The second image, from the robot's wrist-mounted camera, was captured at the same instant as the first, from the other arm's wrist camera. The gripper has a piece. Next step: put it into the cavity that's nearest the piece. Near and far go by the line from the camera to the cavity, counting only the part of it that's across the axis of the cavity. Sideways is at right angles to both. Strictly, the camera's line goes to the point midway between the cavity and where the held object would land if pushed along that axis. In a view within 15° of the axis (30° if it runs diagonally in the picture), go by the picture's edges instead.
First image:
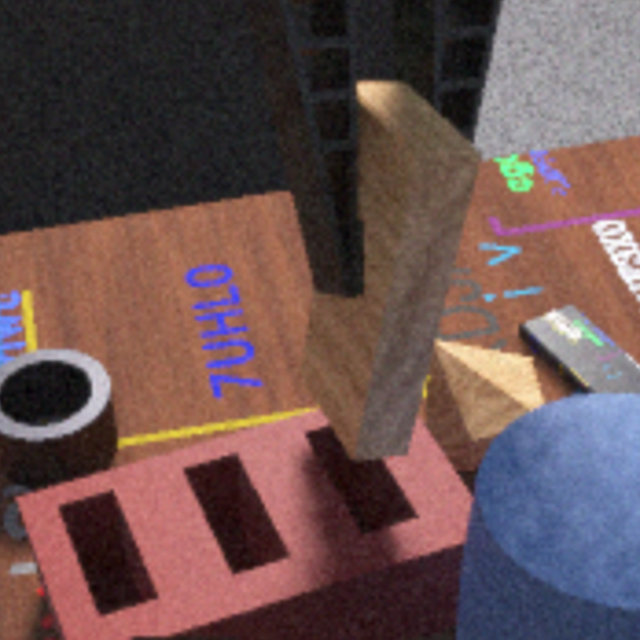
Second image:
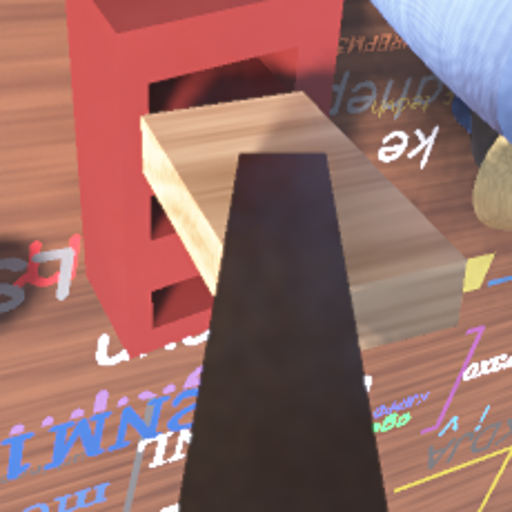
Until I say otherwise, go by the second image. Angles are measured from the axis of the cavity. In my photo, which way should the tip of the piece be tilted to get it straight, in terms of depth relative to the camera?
Toward the camera

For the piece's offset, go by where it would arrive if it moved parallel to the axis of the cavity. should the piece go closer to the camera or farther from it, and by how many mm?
farther from the camera, 3.4 mm

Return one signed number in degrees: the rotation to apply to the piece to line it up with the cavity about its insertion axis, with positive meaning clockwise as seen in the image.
-3

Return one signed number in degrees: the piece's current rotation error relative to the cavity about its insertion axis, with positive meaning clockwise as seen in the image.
3

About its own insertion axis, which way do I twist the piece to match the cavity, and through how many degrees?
Counterclockwise, through 3 degrees.

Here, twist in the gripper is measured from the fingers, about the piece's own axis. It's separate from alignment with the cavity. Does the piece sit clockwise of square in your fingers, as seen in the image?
Yes

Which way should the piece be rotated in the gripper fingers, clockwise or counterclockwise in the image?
Counterclockwise

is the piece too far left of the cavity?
yes
